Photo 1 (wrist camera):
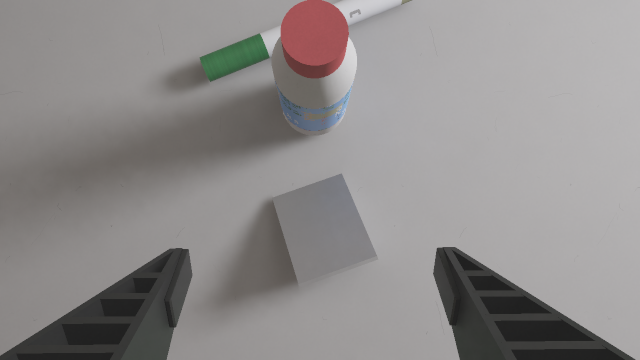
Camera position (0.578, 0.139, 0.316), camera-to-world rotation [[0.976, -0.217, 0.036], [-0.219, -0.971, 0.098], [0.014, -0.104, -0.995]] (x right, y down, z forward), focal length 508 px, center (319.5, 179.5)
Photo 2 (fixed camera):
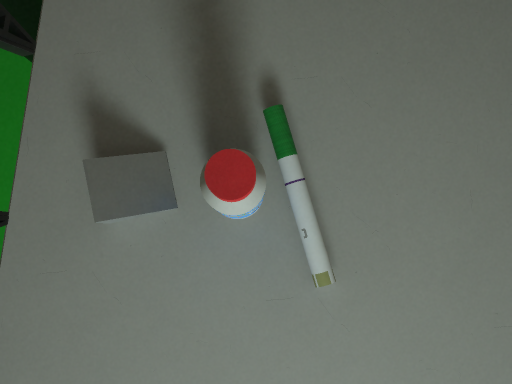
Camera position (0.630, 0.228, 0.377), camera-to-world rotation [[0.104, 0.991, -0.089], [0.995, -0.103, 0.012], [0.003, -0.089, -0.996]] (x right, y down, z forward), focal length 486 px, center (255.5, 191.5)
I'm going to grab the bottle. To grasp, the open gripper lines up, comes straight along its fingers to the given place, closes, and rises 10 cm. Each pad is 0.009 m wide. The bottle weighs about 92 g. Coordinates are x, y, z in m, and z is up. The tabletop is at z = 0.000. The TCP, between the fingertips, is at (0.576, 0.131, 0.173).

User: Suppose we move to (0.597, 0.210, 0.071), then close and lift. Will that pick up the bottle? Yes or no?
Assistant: Yes
